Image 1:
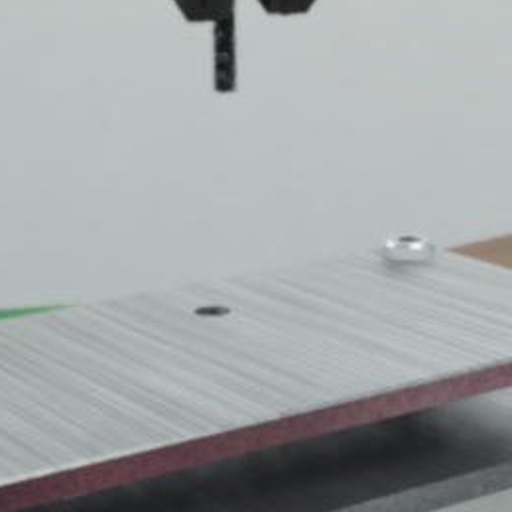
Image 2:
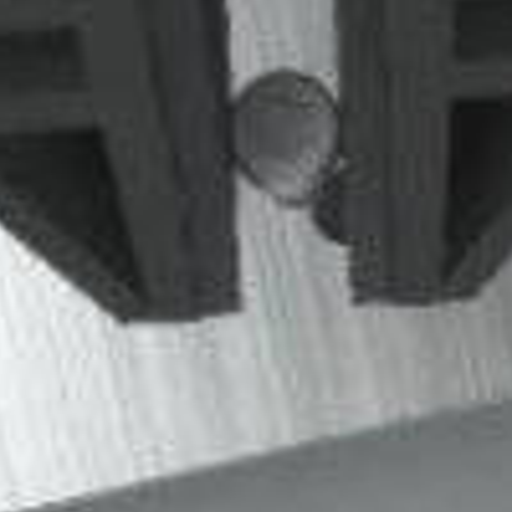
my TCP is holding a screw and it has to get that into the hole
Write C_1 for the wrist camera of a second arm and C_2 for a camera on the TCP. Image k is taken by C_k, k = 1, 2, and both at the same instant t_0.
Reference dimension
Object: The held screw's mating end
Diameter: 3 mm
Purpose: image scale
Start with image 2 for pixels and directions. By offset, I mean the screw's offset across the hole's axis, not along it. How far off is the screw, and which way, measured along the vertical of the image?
0.9 mm toward the bottom
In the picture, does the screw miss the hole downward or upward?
It misses downward in the picture.
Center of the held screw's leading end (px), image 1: [225, 91]
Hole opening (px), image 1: [212, 311]
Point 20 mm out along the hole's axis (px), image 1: [208, 147]
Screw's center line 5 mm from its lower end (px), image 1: [224, 48]
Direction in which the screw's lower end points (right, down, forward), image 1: [0.04, 0.96, 0.29]
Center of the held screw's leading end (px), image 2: [294, 178]
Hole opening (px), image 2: [348, 206]
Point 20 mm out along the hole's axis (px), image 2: [348, 172]
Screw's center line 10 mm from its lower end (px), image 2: [289, 156]
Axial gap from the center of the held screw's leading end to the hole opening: 26.2 mm
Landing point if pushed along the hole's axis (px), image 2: [304, 222]
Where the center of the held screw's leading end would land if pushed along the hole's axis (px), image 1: [229, 307]
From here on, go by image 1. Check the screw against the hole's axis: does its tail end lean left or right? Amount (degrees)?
0°
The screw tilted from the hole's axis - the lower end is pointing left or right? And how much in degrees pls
0°
